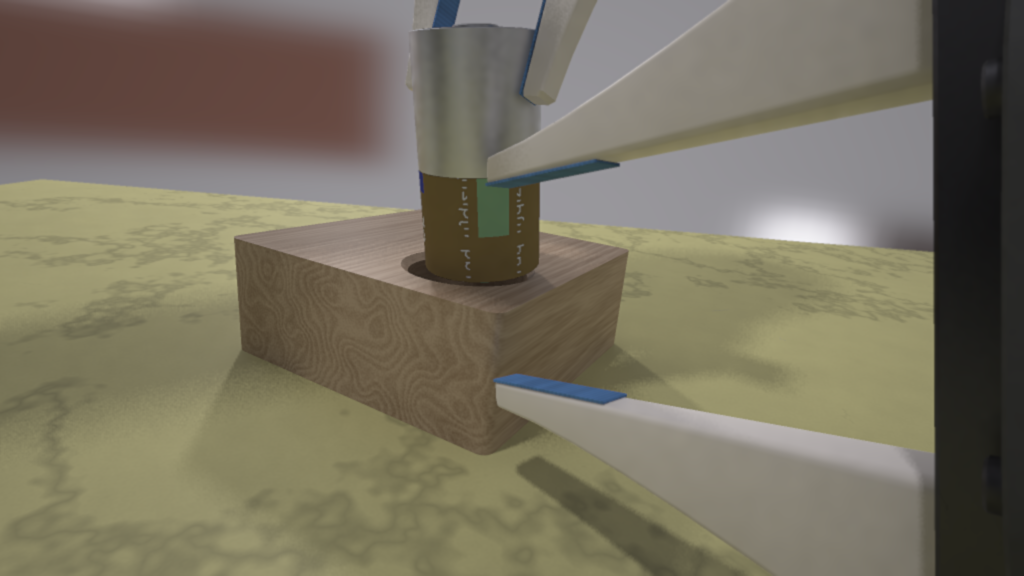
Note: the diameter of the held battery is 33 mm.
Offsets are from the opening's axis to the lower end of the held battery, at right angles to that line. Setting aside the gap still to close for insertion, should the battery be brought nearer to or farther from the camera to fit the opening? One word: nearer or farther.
farther

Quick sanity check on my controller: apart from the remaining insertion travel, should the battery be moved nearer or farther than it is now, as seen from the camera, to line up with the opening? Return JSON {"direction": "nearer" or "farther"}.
{"direction": "farther"}

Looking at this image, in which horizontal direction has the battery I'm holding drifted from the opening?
To the right.

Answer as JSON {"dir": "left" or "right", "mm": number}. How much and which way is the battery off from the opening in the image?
{"dir": "right", "mm": 4}

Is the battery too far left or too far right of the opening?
right

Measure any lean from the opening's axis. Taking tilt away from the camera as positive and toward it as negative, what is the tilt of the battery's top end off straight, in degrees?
-5°

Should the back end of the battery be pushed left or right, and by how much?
Right, 6°
